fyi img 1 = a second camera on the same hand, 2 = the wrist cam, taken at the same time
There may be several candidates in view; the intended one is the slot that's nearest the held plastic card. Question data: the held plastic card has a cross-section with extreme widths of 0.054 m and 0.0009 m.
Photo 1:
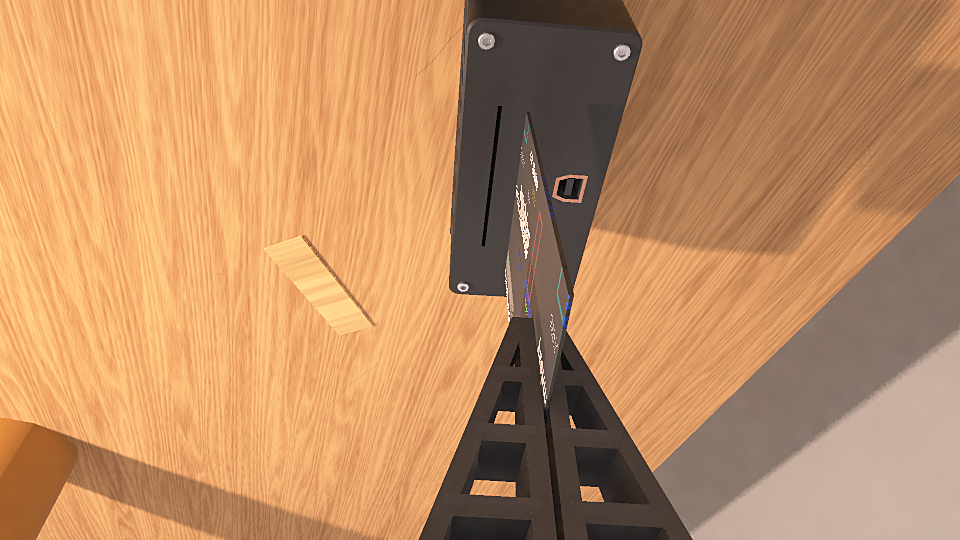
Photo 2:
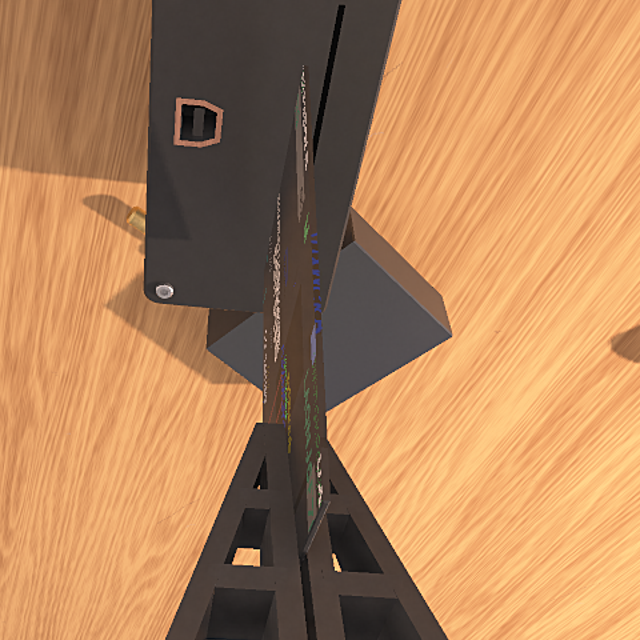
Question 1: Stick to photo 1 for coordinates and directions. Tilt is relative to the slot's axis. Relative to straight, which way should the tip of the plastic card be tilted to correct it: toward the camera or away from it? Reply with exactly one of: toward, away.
toward

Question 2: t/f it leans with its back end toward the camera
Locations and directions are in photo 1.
true

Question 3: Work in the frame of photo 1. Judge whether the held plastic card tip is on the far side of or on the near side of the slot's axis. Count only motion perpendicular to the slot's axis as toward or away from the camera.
Near side

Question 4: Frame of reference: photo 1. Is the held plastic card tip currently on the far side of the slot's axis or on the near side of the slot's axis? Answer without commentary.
Near side

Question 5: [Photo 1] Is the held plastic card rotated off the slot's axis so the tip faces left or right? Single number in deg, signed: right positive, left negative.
-1

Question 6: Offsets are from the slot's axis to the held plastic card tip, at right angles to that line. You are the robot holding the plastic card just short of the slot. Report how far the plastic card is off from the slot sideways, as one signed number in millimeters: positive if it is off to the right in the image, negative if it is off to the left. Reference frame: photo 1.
+7.6 mm
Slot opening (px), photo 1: [490, 183]
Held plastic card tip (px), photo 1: [516, 199]
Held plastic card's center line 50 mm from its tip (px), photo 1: [529, 297]
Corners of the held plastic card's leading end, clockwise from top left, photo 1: [525, 116], [528, 116], [508, 269], [505, 269]
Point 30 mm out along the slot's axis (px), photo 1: [492, 244]
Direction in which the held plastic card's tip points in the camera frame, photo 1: [-0.01, -0.56, 0.83]
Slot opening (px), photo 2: [316, 135]
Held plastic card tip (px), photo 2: [283, 182]
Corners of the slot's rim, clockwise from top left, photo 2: [337, 9], [344, 10], [299, 236], [294, 236]
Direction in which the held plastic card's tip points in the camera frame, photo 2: [0.05, -0.81, 0.59]
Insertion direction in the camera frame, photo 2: [0.04, -0.69, 0.72]
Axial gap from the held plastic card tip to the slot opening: 13.6 mm
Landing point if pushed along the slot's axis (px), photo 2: [281, 150]
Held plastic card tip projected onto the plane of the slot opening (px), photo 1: [514, 173]
